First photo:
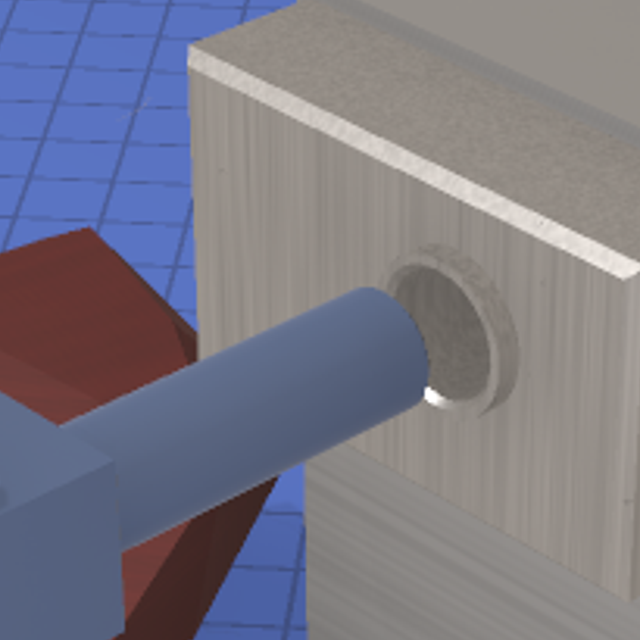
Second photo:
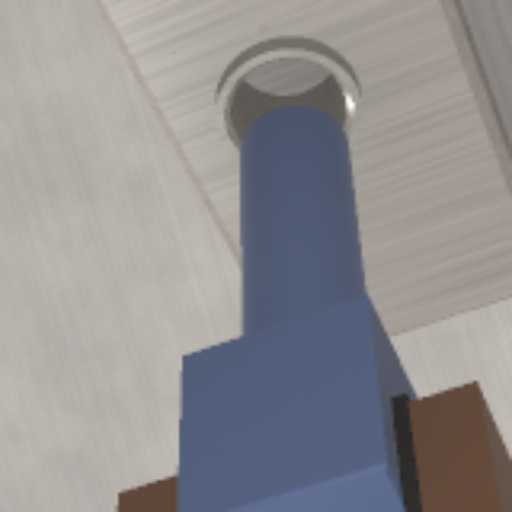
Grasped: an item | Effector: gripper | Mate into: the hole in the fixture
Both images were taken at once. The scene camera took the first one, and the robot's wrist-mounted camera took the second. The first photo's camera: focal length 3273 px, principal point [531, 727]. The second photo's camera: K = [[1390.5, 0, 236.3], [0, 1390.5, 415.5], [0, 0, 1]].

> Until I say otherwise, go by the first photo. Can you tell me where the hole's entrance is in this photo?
[435, 338]
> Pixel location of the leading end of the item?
[389, 345]
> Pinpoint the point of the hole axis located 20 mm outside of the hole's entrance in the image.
[314, 396]
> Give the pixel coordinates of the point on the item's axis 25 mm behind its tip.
[234, 420]
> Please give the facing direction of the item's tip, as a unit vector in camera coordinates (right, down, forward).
[0.70, -0.42, 0.58]
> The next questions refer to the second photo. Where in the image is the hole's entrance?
[288, 115]
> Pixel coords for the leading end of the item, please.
[294, 149]
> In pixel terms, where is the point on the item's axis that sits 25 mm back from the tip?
[301, 254]
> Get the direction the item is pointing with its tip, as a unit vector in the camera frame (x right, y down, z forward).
[-0.01, -0.69, 0.72]
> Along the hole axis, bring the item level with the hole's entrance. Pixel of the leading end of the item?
[292, 128]
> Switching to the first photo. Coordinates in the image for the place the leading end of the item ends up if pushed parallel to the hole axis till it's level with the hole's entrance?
[423, 329]
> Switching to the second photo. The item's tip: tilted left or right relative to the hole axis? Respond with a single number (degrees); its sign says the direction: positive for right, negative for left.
0
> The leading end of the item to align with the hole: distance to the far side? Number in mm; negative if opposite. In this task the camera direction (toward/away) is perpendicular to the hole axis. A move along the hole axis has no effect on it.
-2.2
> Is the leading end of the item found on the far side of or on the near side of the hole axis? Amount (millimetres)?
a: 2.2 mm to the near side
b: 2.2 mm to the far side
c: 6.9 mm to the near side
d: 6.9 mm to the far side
b
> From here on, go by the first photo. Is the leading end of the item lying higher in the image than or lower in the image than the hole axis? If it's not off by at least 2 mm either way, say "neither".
neither
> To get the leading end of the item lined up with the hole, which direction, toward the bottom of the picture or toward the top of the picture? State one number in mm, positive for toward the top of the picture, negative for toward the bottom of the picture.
-1.6
